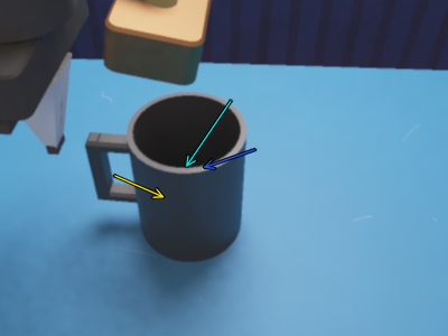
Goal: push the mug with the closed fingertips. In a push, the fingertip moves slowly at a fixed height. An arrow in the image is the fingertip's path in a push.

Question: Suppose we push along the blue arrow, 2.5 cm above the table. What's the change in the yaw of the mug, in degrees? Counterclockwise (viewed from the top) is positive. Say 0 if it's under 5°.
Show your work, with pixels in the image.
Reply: The push goes from (254, 149) to (204, 167).
In the image, it goes mostly left.
The center of mass is at (179, 183). Projected to the push's height, it's at (180, 195).
The push's line passes above the center of mass.
Pushing left, above the center of mass, turns it counterclockwise.
Answer: 18
